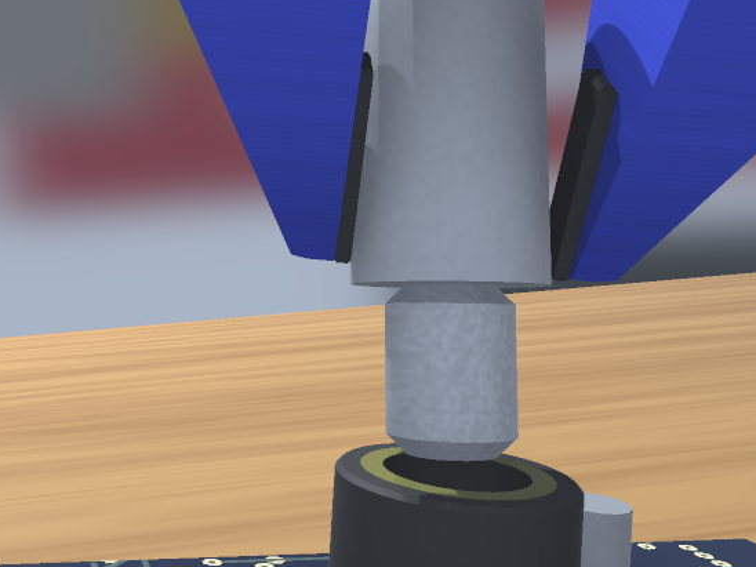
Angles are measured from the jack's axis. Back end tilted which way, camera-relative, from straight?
Away from the camera.
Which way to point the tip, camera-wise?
Away from the camera.
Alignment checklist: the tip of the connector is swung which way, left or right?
right
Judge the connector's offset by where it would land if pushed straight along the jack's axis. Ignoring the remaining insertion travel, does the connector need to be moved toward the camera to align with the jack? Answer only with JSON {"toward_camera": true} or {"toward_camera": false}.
{"toward_camera": true}
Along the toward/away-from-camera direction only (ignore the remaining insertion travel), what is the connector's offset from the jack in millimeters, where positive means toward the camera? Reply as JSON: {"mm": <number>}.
{"mm": -3.4}
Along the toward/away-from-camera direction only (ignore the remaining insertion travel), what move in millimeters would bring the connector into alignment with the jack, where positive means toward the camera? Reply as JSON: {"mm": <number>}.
{"mm": 3.4}
